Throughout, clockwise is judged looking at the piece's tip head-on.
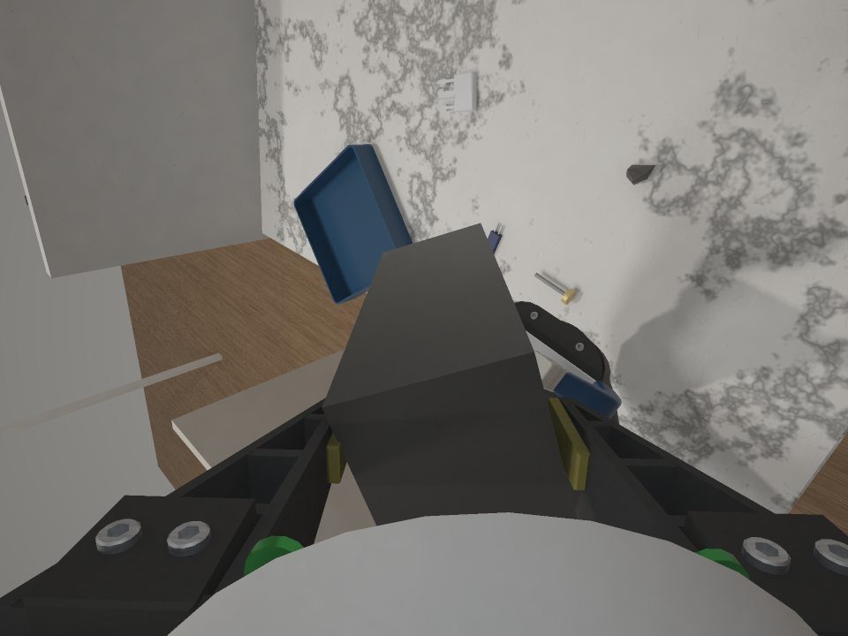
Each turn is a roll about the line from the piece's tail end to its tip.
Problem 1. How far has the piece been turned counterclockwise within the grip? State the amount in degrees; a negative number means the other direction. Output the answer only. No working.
-18
